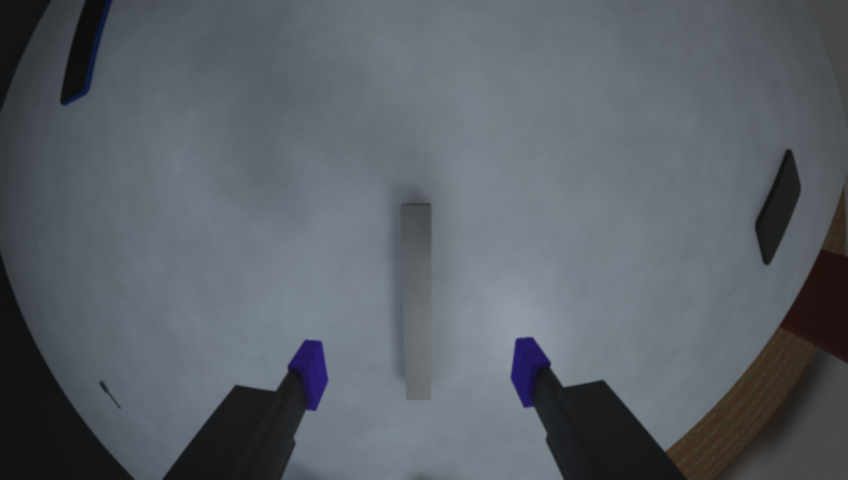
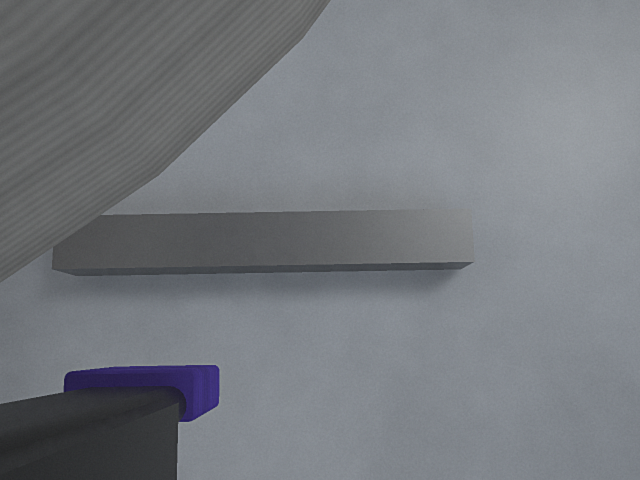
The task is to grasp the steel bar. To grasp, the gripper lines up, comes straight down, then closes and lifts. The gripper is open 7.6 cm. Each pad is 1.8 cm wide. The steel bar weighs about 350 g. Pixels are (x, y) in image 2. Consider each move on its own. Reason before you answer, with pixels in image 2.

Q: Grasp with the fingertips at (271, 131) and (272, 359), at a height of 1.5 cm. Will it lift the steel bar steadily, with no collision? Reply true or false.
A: Way in: clear.
The fingers overlap it by 0.4 cm from their tips.
Width at the pads: 1.6 cm
Once gripped, the pads press on it head-on.
Weight: about 350 g
Center of mass: (266, 243), 0.3 cm horizontally from the middle of where it's gripped
The pads can hold that.
Answer: true

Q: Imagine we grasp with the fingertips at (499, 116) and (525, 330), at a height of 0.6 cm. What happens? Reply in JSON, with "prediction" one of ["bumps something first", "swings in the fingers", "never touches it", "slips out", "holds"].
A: Way in: clear.
Between the pads: nothing. They close 0.8 cm to the side of it.
Answer: {"prediction": "never touches it"}

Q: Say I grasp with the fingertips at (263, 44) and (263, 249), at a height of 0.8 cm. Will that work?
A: Way in: a finger hits the steel bar at (229, 248).
Answer: No

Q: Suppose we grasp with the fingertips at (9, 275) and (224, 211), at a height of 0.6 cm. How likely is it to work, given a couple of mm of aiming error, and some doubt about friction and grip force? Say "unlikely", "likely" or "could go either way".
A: Way in: a finger hits the steel bar at (229, 229).
Answer: unlikely

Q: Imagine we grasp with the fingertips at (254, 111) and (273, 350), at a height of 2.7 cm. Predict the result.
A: Way in: clear.
Between the pads: nothing. They close 0.8 cm short of it.
Answer: The fingers miss it, and close on air.
